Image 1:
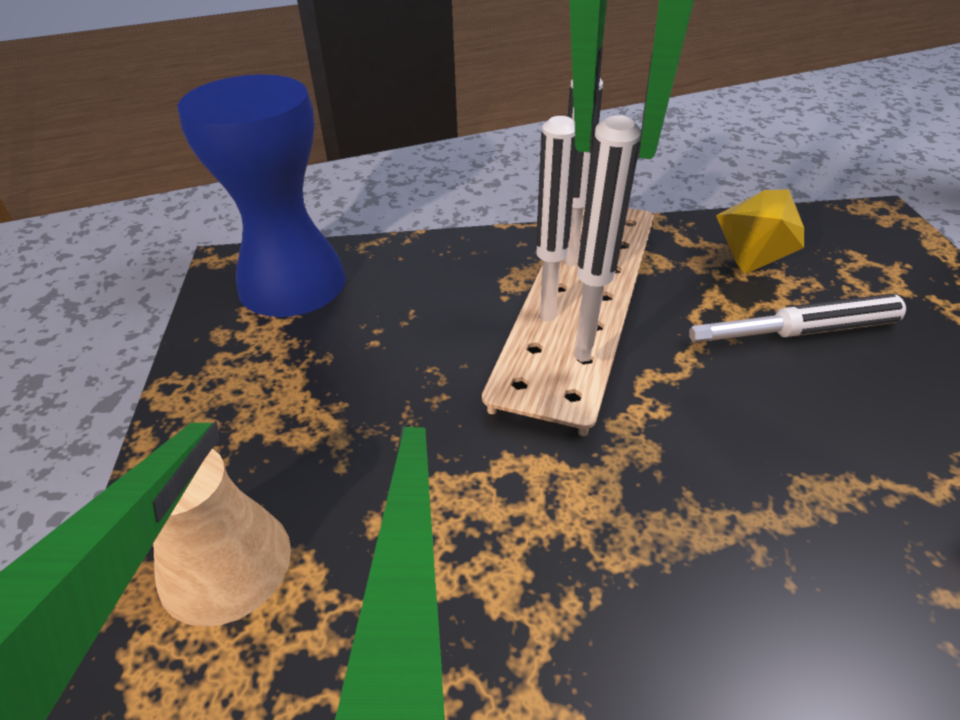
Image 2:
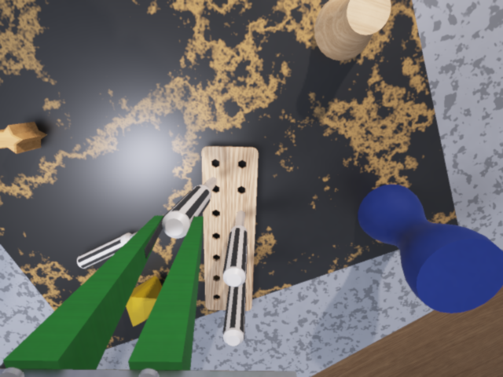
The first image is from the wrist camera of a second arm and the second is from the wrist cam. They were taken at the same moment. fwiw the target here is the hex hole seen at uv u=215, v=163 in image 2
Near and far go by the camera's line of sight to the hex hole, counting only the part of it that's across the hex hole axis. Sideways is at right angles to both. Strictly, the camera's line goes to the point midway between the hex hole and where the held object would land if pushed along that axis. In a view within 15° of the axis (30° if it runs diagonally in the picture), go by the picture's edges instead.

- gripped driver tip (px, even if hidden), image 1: (582, 355)
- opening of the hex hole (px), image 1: (573, 395)
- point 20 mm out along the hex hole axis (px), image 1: (576, 367)
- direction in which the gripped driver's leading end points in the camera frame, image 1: [0.01, 0.66, 0.75]
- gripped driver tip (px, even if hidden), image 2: (213, 180)
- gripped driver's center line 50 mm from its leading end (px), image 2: (203, 192)
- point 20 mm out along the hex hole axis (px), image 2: (212, 168)
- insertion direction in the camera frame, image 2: [0.01, -0.32, 0.95]
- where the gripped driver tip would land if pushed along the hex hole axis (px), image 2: (215, 176)
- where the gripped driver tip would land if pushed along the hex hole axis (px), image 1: (580, 376)

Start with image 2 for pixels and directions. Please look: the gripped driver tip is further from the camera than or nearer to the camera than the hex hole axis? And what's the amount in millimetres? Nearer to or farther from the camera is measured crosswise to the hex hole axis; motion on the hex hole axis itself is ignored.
further, 13.4 mm

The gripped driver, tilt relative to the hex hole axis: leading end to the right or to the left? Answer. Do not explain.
right

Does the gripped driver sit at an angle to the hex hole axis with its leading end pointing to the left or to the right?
right

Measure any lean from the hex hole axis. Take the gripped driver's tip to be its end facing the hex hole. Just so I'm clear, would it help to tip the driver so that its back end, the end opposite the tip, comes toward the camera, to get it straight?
No
